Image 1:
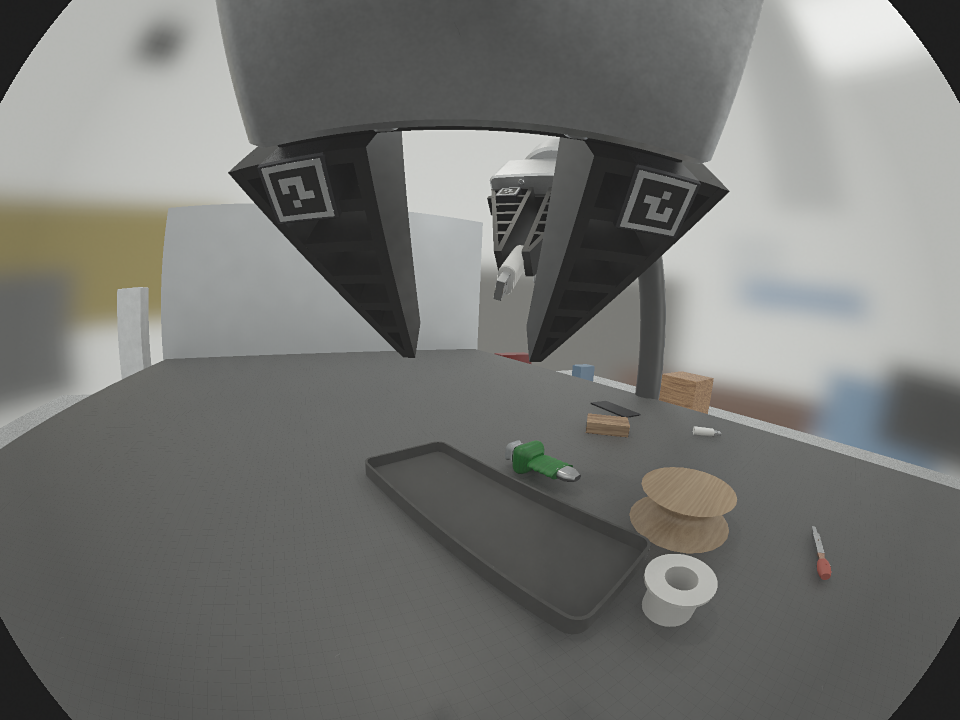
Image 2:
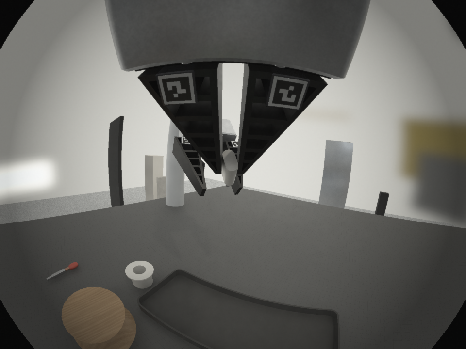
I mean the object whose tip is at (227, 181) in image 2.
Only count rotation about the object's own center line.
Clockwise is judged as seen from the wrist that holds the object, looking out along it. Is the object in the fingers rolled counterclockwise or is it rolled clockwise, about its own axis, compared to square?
Counterclockwise

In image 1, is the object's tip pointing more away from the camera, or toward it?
Toward
